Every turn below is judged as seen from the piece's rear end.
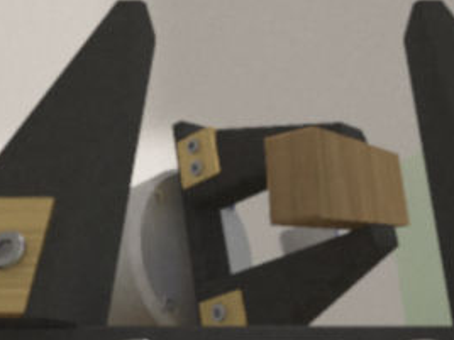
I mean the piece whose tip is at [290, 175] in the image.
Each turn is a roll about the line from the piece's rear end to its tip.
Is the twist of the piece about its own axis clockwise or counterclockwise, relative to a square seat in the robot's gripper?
counterclockwise
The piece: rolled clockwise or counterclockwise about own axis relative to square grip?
counterclockwise
